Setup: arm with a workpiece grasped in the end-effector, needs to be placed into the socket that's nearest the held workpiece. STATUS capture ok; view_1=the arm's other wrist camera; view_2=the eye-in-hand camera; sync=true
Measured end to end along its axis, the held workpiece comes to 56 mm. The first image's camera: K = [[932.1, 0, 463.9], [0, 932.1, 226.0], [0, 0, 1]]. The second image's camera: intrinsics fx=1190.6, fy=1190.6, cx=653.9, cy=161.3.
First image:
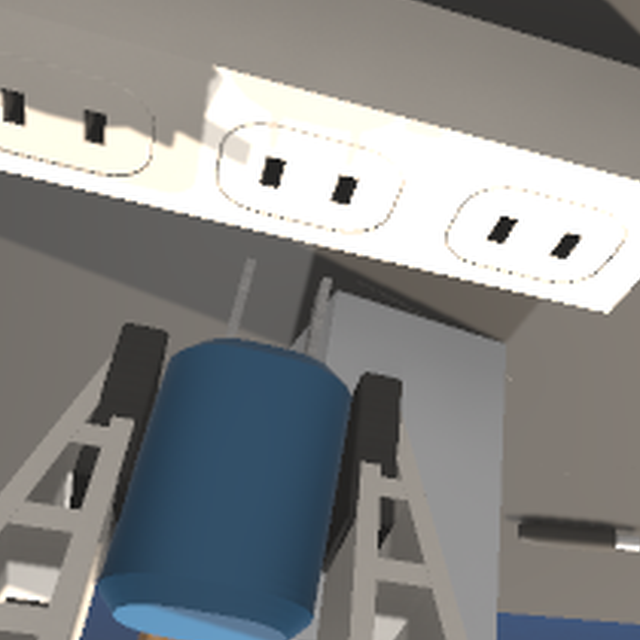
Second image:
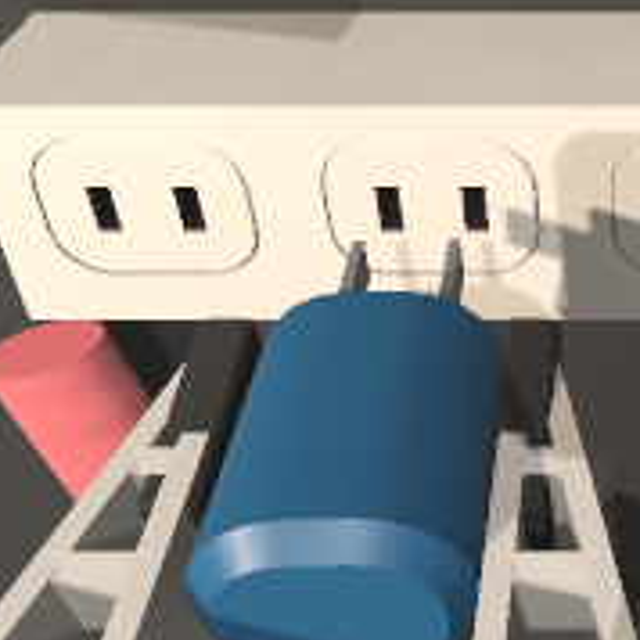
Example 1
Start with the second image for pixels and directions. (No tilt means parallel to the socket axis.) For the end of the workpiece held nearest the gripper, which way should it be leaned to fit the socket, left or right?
left
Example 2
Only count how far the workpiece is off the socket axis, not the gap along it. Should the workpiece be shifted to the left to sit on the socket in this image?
No
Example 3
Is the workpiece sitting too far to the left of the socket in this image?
Yes
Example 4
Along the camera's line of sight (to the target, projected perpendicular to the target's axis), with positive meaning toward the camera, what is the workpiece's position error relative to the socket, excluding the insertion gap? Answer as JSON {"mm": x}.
{"mm": 4}
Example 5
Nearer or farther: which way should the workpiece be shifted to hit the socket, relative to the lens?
Farther
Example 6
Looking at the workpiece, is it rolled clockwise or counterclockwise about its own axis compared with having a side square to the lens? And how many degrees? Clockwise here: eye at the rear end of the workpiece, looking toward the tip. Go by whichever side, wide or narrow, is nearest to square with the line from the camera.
Counterclockwise, 16°
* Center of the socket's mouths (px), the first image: (308, 181)
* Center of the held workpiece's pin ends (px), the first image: (287, 276)
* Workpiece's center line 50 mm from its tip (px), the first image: (212, 582)
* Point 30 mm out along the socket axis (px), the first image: (278, 331)
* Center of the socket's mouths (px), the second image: (432, 209)
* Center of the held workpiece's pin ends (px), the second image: (409, 257)
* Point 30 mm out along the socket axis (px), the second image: (396, 349)
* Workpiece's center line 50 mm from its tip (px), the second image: (341, 572)
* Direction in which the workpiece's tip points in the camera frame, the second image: [-0.03, -0.56, 0.83]
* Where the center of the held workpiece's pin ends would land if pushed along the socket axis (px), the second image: (429, 183)
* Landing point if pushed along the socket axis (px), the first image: (303, 197)
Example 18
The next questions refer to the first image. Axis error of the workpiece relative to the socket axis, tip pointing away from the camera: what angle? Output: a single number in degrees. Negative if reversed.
0
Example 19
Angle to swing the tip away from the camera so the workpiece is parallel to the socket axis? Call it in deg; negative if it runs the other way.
0
